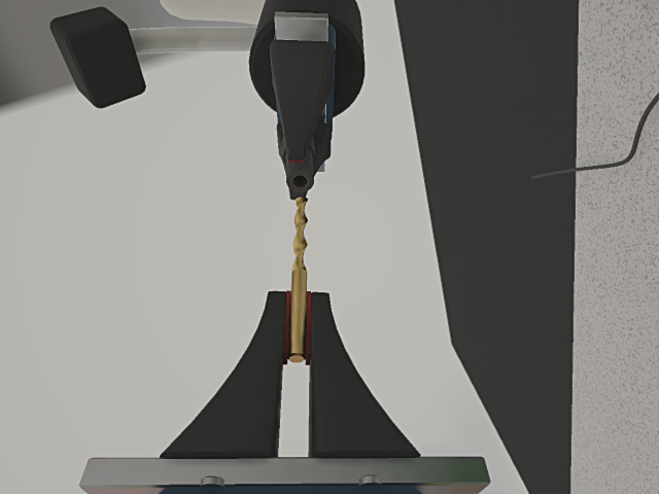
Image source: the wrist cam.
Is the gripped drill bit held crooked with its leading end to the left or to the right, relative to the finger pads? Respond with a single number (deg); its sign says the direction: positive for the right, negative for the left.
0.0
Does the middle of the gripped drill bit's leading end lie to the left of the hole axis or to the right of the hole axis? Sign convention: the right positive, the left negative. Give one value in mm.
0.3
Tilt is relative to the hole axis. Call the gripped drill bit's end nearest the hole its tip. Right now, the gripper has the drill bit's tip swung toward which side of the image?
Right
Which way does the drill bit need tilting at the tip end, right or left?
Left
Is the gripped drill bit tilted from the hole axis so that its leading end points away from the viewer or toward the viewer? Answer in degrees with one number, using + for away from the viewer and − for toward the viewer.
-0.1
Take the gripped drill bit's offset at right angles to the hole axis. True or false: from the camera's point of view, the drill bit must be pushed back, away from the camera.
False
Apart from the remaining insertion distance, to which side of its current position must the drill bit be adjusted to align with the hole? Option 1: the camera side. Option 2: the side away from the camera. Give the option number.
1
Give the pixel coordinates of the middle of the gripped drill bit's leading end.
(301, 199)
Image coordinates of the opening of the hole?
(300, 181)
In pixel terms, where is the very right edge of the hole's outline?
(307, 181)
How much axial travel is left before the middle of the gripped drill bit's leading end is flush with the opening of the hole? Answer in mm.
8.1 mm
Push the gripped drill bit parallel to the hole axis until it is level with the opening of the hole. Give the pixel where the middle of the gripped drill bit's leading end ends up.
(301, 187)
